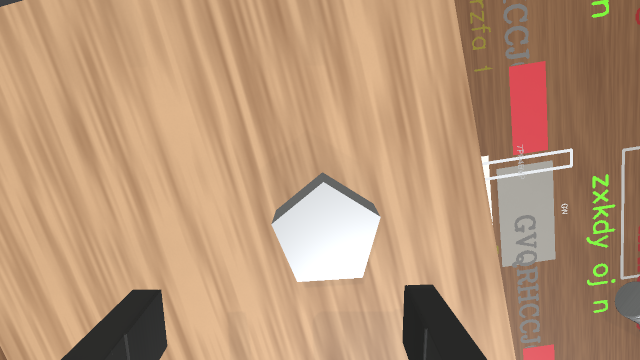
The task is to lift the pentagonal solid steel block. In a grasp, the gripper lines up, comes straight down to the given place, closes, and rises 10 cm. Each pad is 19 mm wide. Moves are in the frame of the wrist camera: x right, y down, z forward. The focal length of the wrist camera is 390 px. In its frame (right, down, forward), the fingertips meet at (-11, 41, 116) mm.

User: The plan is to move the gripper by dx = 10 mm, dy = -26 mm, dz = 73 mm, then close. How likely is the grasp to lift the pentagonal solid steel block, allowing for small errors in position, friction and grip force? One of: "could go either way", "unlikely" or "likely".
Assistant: likely

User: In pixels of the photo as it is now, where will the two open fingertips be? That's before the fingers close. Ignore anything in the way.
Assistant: (244, 210) and (391, 208)

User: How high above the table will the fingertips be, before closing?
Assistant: 13 mm

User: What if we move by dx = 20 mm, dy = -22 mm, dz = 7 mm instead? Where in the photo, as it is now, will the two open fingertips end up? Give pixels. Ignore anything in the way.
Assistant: (237, 241) and (461, 238)

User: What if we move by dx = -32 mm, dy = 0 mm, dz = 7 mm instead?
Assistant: (72, 310) and (298, 306)

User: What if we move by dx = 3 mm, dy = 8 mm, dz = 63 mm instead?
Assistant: (226, 286) and (380, 283)

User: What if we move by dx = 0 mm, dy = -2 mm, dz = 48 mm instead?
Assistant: (209, 274) and (379, 271)

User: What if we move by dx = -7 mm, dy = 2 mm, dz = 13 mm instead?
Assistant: (160, 310) and (374, 306)
